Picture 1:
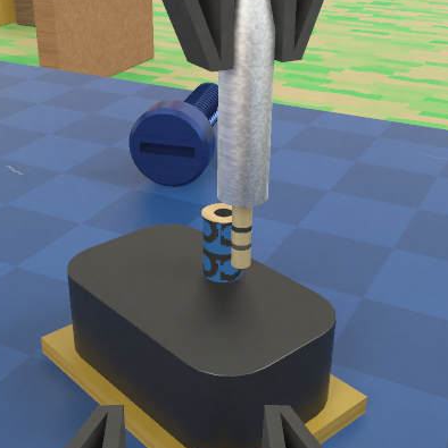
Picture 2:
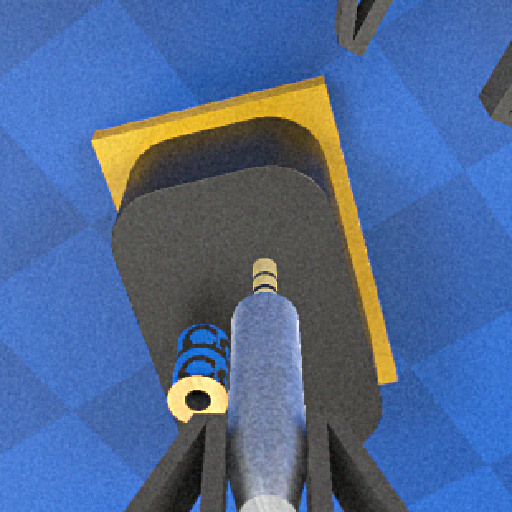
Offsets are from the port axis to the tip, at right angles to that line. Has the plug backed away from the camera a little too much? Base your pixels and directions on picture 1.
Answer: No
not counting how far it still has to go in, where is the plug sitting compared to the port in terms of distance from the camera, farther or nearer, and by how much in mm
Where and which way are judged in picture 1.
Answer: nearer, 28.2 mm
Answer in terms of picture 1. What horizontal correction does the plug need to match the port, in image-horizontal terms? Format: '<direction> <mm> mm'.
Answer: left 3.6 mm
